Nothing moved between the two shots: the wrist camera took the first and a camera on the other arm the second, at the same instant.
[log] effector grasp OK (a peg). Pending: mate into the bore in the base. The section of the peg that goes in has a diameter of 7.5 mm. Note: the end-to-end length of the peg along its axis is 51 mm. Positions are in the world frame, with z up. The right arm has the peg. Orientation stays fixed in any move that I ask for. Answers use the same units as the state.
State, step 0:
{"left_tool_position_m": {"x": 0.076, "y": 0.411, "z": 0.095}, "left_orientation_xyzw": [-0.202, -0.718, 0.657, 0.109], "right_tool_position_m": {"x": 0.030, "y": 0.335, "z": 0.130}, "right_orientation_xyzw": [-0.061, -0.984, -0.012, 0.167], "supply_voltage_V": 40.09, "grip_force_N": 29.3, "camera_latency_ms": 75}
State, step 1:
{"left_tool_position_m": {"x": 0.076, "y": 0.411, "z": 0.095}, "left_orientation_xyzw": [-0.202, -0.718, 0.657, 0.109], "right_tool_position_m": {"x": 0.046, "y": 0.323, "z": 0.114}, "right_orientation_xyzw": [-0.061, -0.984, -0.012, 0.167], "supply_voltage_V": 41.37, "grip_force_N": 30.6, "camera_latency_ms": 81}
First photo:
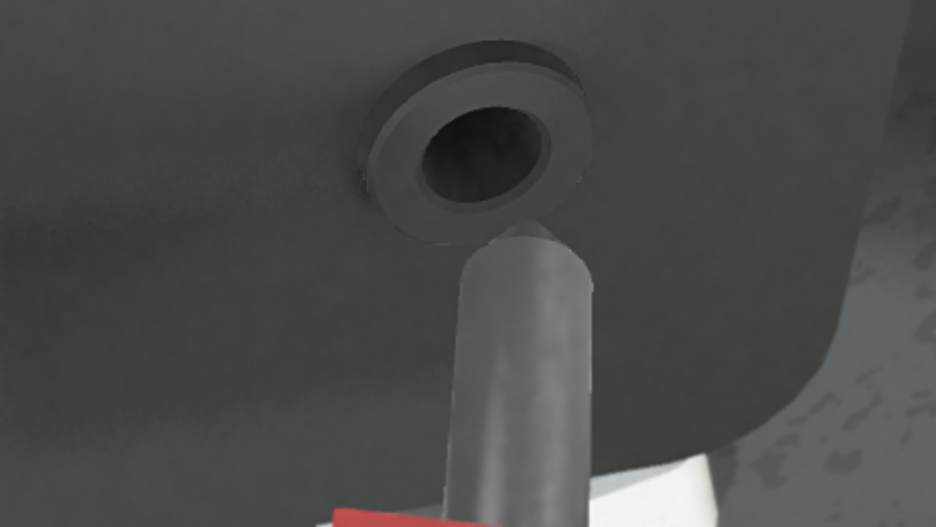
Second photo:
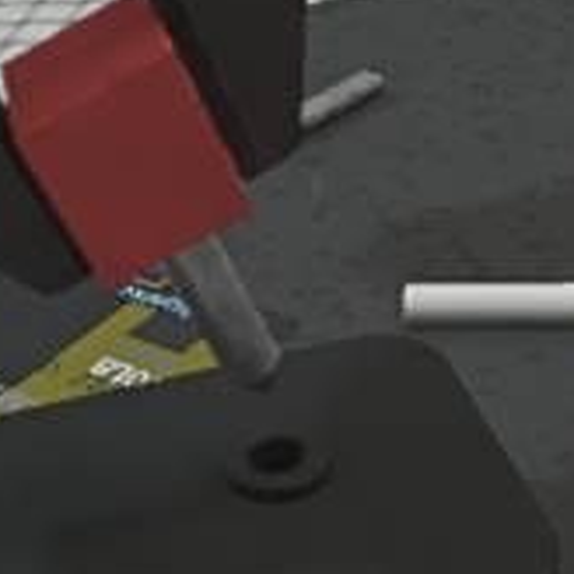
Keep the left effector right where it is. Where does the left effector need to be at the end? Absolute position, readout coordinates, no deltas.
{"x": 0.076, "y": 0.411, "z": 0.095}

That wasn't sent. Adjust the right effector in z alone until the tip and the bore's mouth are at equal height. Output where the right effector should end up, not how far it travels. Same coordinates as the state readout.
{"x": 0.046, "y": 0.323, "z": 0.105}

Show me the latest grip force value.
30.6 N
